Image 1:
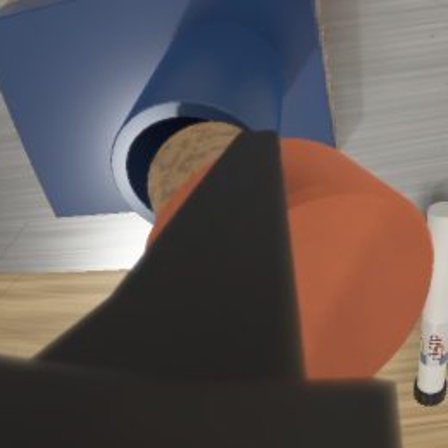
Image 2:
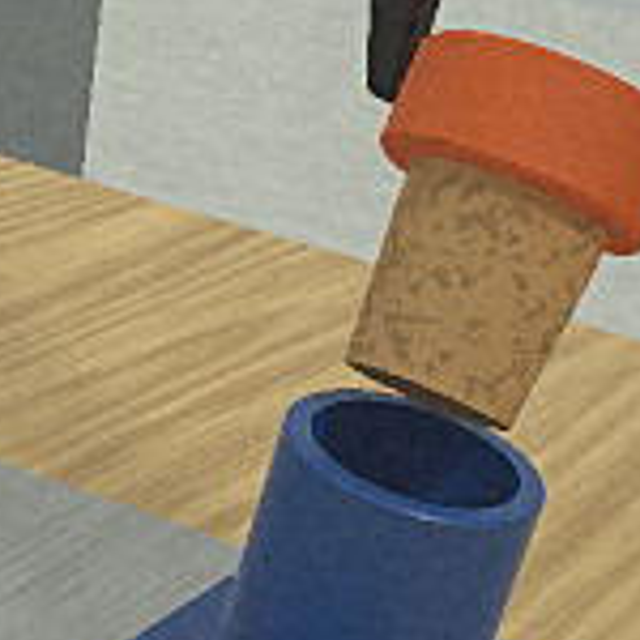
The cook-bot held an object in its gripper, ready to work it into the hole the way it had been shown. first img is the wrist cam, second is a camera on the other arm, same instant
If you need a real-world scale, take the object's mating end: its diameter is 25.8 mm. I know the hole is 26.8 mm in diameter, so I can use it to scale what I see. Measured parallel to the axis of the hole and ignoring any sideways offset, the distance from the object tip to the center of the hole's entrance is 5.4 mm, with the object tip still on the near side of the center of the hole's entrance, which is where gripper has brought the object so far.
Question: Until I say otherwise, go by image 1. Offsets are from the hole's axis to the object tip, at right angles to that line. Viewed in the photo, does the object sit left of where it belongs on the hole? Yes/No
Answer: No

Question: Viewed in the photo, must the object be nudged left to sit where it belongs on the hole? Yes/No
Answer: Yes

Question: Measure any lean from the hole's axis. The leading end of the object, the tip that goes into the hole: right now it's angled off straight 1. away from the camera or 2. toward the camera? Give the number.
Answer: 1

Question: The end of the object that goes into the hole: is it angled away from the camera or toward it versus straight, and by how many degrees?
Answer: Away from the camera, 17.6°

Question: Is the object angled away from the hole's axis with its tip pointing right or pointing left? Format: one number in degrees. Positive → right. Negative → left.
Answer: -22.7

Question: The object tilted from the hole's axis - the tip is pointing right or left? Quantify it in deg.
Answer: 22.7° left

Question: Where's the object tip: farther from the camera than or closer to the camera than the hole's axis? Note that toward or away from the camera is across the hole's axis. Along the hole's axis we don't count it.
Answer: closer
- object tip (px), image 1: (207, 179)
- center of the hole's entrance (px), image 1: (191, 176)
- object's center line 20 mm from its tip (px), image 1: (247, 233)
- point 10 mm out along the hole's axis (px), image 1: (181, 208)
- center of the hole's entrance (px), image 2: (415, 452)
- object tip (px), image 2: (425, 395)
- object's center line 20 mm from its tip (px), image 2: (488, 250)
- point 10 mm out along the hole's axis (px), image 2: (438, 381)
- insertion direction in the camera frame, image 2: [-0.22, 0.89, 0.40]
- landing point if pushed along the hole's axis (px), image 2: (413, 433)
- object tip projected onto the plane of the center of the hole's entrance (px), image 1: (211, 163)

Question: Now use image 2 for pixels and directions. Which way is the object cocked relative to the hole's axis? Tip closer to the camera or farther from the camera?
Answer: closer
